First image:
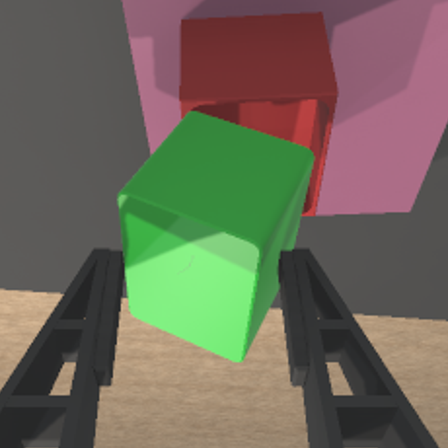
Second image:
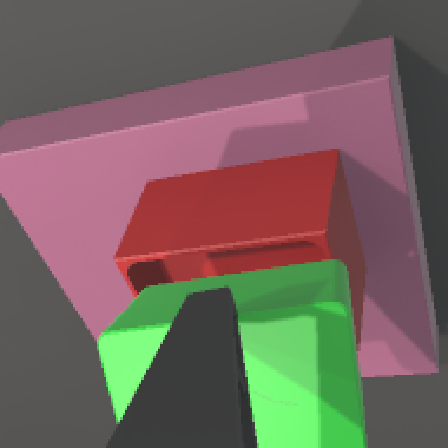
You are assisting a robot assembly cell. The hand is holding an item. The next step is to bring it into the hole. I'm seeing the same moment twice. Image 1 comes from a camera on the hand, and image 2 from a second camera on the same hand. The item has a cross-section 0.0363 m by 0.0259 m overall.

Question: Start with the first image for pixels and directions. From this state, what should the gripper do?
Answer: Swing the item's tail end 25.5 degrees right and 12.3 degrees farther from the camera, pivoting on its leading end. Twist it 3.1 degrees counterclockwise, as seen from its tail end. Shift the item 3.6 mm right and 6.5 mm farther from the camera. Then guide it straight in.
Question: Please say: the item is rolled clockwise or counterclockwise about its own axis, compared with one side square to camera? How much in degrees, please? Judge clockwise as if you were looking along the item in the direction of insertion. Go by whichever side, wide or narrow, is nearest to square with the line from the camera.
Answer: counterclockwise, 18.4 degrees
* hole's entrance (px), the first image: (256, 166)
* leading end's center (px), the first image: (241, 198)
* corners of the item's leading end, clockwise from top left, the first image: (186, 106), (317, 149), (287, 275), (184, 235)
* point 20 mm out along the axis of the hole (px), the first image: (262, 239)
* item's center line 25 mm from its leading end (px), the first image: (186, 284)
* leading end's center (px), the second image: (252, 342)
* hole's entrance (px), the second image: (239, 307)
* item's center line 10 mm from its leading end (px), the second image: (245, 363)
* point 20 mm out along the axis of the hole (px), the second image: (220, 386)
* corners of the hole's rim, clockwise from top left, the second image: (121, 264), (320, 238), (351, 349), (175, 362)
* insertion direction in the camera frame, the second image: [0.17, -0.75, 0.64]
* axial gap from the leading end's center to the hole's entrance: 13.7 mm
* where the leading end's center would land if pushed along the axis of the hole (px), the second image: (264, 289)
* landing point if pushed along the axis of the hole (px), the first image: (238, 148)
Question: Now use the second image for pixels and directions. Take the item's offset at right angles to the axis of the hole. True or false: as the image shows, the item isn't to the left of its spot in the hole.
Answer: True
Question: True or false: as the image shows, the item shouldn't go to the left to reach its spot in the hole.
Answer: False
